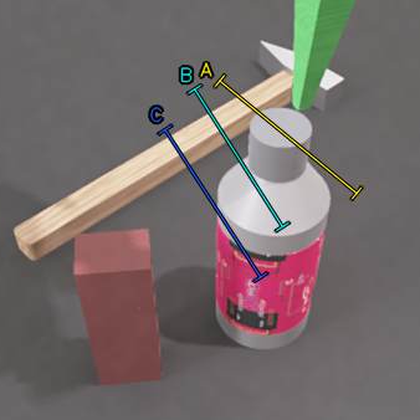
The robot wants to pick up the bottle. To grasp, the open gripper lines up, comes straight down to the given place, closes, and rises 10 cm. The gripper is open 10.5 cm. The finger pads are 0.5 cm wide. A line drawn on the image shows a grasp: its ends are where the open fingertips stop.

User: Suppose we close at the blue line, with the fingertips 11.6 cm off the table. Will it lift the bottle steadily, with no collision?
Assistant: No
